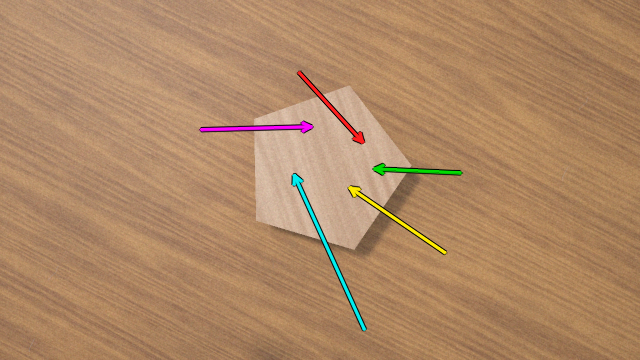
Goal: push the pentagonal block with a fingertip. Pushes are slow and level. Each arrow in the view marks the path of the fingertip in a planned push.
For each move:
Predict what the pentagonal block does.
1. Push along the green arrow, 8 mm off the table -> It slides along with almost no turn.
